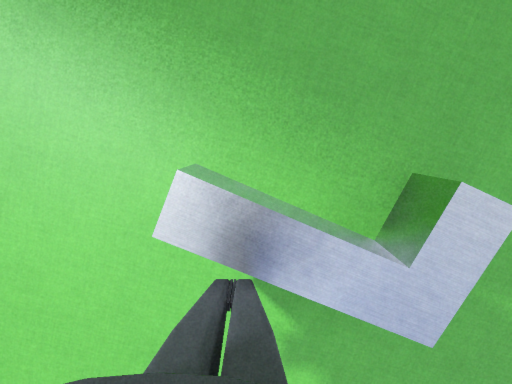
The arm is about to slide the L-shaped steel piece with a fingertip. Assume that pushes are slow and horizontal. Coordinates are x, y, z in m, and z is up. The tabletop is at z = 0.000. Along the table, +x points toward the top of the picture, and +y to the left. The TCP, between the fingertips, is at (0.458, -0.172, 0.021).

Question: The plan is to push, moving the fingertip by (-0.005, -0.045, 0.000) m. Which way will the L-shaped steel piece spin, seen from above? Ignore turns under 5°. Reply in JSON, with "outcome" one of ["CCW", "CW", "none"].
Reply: {"outcome": "none"}

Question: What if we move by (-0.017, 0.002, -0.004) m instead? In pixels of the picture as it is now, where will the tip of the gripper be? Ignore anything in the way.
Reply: (231, 309)
